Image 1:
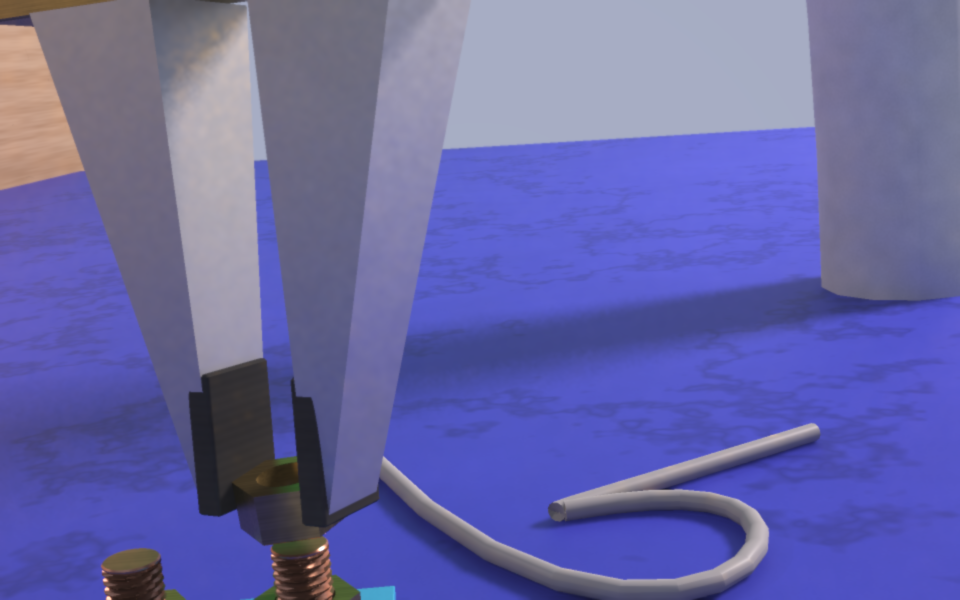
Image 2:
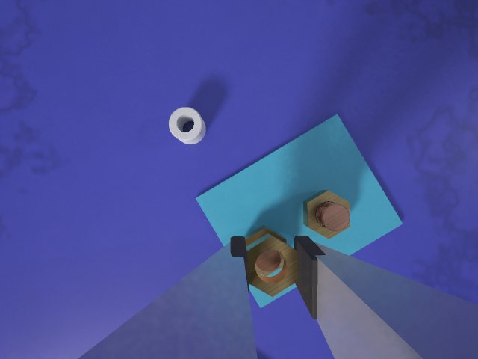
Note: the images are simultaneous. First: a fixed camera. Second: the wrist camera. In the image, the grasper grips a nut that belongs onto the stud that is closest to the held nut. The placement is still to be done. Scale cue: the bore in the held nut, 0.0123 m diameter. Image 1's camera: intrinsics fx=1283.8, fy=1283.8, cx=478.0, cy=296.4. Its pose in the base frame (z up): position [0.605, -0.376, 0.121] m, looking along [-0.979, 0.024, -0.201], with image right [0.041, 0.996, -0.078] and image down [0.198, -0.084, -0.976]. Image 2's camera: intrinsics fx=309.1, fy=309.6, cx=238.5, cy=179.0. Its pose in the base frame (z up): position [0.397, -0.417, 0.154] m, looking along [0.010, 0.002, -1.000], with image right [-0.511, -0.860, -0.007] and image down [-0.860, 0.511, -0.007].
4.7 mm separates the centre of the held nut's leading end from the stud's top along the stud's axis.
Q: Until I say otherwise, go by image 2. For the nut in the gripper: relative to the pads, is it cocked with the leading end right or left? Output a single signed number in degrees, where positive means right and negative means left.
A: 0
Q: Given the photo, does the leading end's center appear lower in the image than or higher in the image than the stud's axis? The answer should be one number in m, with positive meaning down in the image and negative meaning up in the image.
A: -0.0001
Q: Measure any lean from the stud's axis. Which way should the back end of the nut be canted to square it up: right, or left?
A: It should be canted left.
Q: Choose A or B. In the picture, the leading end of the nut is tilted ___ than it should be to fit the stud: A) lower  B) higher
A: A
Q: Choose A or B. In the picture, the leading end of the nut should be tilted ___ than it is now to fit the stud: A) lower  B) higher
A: B
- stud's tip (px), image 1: (299, 544)
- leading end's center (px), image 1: (296, 521)
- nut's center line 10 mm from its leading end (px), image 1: (287, 475)
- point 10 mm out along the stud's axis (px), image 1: (293, 496)
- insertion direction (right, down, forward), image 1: [0.08, 0.98, 0.20]
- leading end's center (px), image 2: (268, 261)
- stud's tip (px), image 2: (267, 258)
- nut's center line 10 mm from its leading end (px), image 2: (271, 266)
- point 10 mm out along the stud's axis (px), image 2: (269, 264)
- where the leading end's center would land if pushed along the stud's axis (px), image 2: (267, 258)
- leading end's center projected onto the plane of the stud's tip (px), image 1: (298, 544)
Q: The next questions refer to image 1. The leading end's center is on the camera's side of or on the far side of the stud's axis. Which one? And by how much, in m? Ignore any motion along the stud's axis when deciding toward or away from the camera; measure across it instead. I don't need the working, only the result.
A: camera's side, 0.0001 m
